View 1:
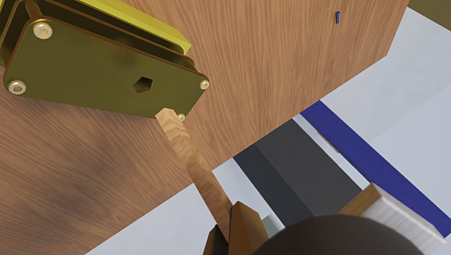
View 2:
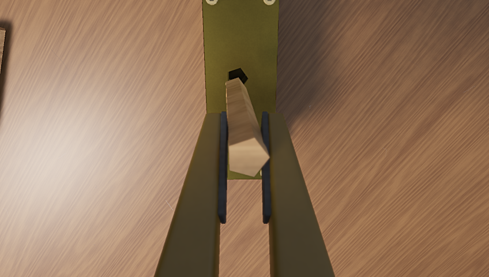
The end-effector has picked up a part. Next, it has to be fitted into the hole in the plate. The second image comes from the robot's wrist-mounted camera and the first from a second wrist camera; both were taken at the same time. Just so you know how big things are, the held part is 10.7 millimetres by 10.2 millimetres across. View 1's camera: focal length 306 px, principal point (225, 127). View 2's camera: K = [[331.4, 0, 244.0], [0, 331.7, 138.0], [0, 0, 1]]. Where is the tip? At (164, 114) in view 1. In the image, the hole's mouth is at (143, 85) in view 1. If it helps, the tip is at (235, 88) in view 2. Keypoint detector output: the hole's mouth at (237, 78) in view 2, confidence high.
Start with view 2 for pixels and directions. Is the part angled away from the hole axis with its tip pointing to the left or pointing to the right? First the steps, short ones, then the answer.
Tip at (235, 88)
50 mm back along its center line: (239, 116)
If it were straight, that would be at (233, 115)
The difference has a component of 6.3 px to the right
At about 2.78 px/mm, that's 6.3 / 2.78 = 2.3 mm
Its back end leans asin(2.3 / 50) = 3° that way, so its tip points to the left
Answer: Left

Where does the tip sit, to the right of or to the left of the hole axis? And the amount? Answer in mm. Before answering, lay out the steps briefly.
Tip at (235, 88), hole at (237, 78)
Gap along the axis ≈ 27.8 mm
Pushed straight in, it lands at (235, 78)
Its miss has a component of 1.5 px to the left
Scale that way ≈ 1.72 px/mm
Offset = 1.5 / 1.72 = 0.9 mm
Answer: 0.9 mm left

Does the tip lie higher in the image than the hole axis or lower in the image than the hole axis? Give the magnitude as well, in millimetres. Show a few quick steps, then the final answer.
Tip at (235, 88), hole at (237, 78)
Gap along the axis ≈ 27.8 mm
Pushed straight in, it lands at (235, 78)
Its miss has a component of 0.1 px toward the top of the picture
Scale that way ≈ 1.73 px/mm
Offset = 0.1 / 1.73 = 0.1 mm
Answer: 0.1 mm higher
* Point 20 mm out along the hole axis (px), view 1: (157, 106)
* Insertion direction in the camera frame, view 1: [-0.54, -0.68, 0.51]
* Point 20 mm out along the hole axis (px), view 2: (236, 85)
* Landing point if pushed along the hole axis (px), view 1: (143, 84)

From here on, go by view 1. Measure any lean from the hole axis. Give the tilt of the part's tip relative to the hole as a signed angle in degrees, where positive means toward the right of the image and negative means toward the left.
+2°
